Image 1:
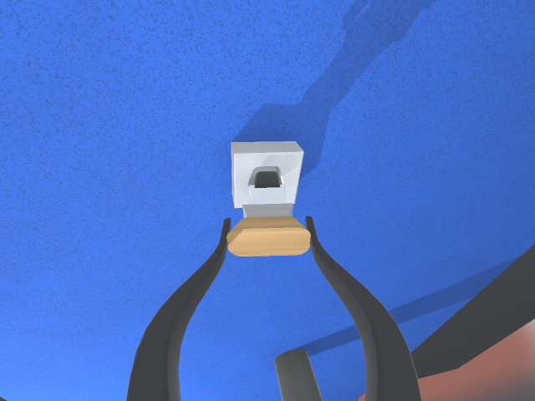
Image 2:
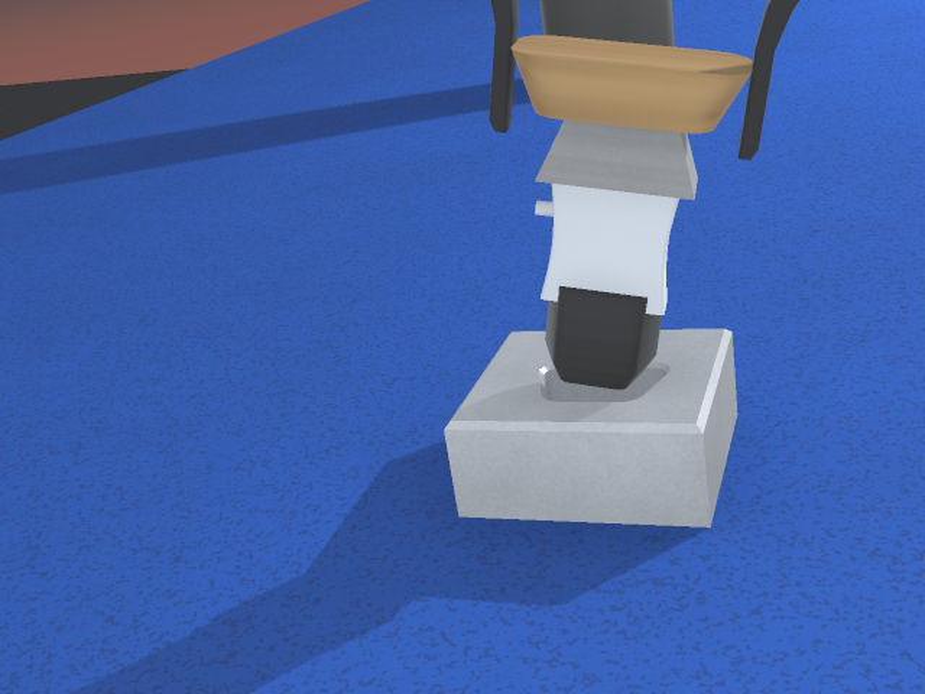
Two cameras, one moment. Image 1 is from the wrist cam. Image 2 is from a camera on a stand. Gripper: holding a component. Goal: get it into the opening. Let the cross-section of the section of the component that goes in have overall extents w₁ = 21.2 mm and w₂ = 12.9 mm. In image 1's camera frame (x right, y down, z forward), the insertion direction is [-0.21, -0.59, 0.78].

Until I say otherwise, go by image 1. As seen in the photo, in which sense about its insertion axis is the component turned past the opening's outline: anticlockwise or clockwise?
anticlockwise
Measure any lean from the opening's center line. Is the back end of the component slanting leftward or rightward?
It slants leftward.
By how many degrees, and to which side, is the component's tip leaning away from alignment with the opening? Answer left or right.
11 degrees, right
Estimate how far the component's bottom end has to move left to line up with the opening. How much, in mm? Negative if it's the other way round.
0
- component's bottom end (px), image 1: (267, 178)
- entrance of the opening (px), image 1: (266, 177)
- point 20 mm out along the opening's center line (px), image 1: (273, 193)
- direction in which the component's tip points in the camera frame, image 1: [-0.01, -0.60, 0.80]
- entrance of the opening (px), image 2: (598, 381)
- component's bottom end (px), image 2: (595, 373)
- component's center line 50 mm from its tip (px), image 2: (625, 109)
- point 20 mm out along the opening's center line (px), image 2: (586, 281)
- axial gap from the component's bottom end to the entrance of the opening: 2 mm
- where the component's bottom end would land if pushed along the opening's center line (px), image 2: (596, 383)
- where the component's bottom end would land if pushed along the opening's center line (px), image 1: (266, 176)
